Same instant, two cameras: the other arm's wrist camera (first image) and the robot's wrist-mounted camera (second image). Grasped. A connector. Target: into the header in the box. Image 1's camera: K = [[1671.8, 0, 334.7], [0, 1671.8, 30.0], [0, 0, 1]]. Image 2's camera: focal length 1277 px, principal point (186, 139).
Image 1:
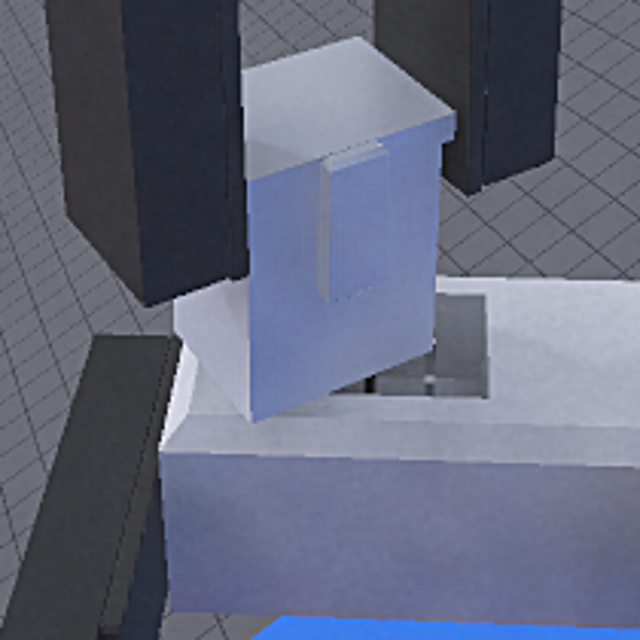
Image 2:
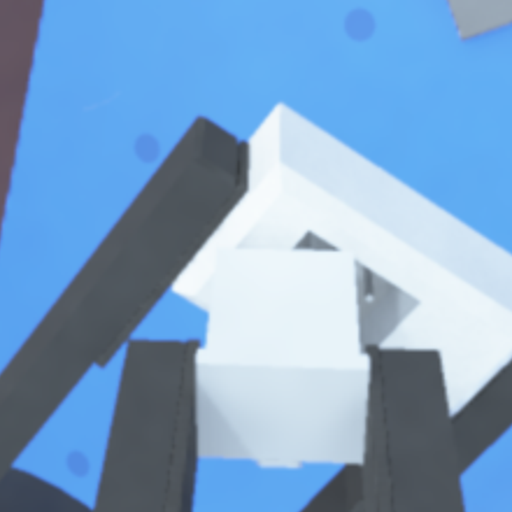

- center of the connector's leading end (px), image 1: (302, 344)
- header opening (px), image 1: (380, 341)
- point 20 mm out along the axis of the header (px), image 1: (380, 90)
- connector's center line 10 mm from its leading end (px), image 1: (302, 225)
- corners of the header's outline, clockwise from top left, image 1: (281, 288), (486, 294), (489, 398), (265, 391)
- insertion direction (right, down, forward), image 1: [0.01, 0.89, 0.45]
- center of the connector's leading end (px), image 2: (283, 290)
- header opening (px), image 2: (332, 302)
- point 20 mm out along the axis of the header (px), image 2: (338, 424)
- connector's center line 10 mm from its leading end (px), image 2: (282, 350)
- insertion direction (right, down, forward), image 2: [0.08, -0.45, 0.89]
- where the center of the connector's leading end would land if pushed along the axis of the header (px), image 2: (283, 287)
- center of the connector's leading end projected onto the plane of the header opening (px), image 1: (302, 352)
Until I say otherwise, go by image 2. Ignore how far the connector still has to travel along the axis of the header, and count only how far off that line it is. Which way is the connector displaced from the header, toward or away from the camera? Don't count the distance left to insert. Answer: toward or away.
toward
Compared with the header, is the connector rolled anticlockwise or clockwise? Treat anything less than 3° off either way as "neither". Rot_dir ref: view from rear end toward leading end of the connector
anticlockwise
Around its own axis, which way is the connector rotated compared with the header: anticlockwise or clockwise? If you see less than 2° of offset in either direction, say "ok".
anticlockwise
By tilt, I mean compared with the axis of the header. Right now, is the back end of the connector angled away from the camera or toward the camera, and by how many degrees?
Away from the camera, 3 degrees
